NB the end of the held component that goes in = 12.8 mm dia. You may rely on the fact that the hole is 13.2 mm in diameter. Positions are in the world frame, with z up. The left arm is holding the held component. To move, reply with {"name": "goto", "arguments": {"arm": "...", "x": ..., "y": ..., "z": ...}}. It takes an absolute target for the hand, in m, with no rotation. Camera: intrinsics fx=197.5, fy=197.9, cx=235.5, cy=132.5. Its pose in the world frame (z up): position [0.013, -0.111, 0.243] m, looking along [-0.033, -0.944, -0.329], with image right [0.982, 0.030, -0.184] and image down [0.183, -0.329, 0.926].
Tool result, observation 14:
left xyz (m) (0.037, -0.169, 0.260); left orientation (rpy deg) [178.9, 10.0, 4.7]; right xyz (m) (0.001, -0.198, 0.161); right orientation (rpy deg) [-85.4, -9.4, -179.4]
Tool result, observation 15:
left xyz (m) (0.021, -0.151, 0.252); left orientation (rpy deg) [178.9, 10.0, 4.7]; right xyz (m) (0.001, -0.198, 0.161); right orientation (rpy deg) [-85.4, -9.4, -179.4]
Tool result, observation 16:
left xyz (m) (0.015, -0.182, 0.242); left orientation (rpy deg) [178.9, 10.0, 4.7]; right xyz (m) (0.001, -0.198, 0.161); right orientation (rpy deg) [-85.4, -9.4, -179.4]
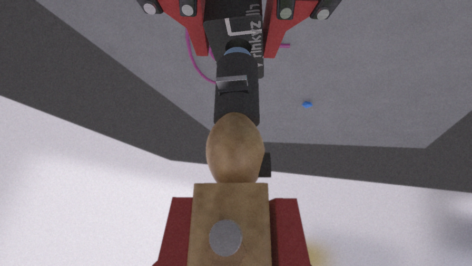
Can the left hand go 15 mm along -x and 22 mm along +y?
{"name": "goto", "arguments": {"arm": "left", "x": 0.000, "y": -0.160, "z": 0.242}}
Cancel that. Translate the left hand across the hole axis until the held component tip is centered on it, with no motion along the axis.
{"name": "goto", "arguments": {"arm": "left", "x": 0.016, "y": -0.186, "z": 0.242}}
